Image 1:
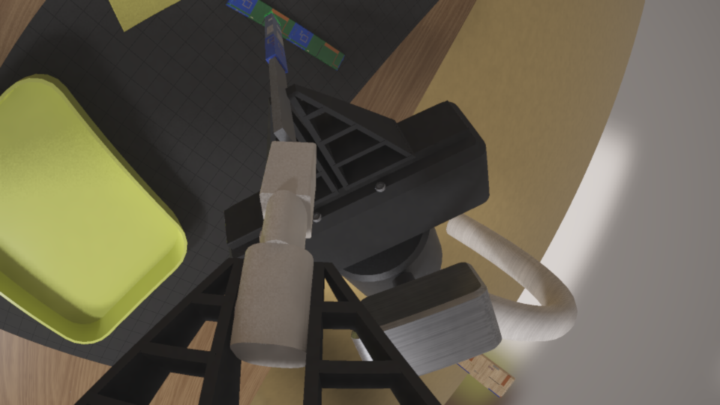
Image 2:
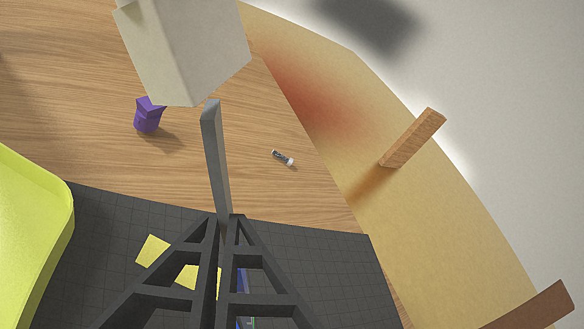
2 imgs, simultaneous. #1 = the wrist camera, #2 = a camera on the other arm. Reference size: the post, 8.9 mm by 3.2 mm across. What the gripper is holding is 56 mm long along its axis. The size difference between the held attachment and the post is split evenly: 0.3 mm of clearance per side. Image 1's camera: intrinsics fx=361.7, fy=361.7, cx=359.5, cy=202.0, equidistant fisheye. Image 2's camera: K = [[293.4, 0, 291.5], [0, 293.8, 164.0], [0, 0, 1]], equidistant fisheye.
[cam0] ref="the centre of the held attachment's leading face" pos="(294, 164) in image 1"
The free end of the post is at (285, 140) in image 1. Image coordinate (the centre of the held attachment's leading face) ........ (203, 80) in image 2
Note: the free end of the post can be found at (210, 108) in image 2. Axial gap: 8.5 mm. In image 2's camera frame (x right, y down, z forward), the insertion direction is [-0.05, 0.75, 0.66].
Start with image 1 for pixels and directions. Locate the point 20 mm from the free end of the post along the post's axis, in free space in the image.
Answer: (291, 182)
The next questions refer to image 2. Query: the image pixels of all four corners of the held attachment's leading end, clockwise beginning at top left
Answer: (151, 106), (208, 61), (254, 59), (196, 108)
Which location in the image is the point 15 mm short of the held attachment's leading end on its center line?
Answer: (177, 8)
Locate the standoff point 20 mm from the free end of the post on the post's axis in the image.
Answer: (201, 18)
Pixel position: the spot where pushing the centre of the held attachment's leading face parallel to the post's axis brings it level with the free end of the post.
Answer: (207, 117)
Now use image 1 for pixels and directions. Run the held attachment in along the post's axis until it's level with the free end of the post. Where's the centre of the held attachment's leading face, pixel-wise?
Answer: (292, 148)
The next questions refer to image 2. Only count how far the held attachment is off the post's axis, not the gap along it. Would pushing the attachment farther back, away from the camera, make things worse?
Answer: No
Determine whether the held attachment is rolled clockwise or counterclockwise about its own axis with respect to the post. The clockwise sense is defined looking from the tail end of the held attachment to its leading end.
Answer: clockwise
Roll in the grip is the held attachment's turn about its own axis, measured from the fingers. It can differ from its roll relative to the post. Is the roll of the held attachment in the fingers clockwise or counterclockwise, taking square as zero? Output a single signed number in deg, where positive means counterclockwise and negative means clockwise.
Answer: -2
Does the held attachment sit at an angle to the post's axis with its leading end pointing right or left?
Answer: right
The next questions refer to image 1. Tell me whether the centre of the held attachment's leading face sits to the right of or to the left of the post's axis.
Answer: right
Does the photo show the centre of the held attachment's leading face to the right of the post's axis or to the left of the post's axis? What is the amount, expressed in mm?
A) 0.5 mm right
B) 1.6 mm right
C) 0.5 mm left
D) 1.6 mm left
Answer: B
